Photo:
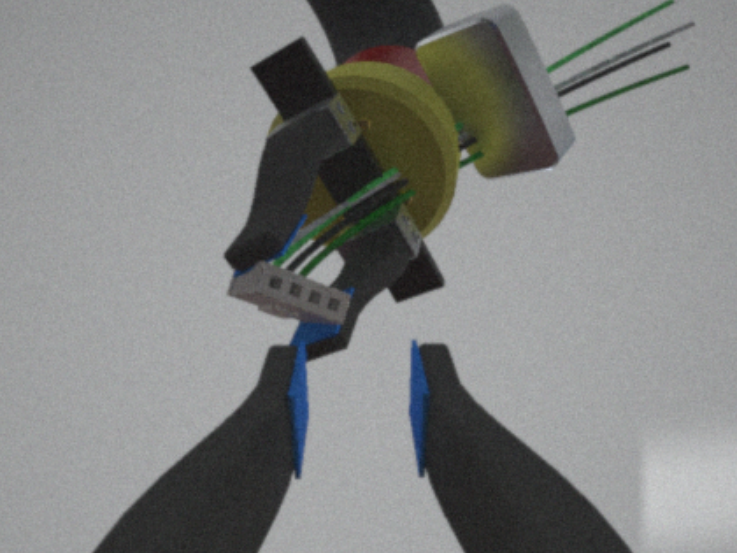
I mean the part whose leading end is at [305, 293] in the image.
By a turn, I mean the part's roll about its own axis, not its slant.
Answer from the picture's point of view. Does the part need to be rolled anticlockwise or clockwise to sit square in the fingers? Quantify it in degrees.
32 deg clockwise
